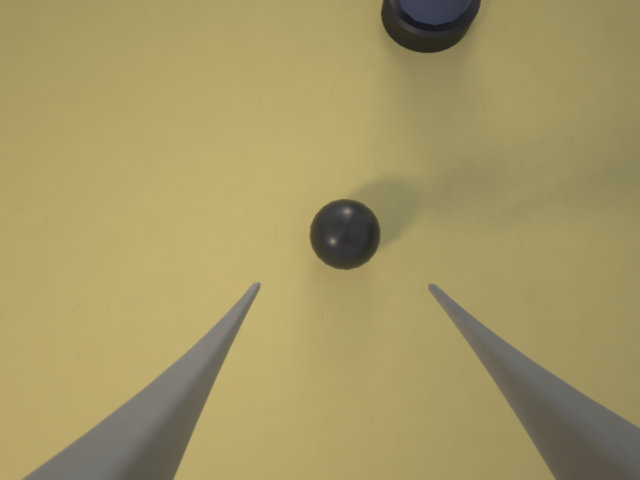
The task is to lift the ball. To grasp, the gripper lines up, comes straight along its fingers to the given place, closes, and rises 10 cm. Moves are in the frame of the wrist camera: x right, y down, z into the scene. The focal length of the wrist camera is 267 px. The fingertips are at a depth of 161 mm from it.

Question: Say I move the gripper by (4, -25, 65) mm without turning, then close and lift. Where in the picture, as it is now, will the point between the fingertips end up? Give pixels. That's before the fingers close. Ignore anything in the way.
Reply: (341, 243)

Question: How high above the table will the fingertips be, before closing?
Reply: 10 mm

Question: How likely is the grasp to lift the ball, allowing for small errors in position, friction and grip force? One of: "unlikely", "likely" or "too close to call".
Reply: too close to call

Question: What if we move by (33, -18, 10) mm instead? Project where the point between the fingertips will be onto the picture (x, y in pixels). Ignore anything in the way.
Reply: (393, 255)
